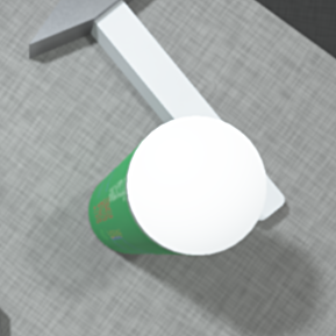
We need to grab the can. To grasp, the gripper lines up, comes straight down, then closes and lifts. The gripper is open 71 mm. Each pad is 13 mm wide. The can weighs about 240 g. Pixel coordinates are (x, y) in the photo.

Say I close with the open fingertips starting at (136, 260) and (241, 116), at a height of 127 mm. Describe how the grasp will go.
It's held firmly, and lifts cleanly.
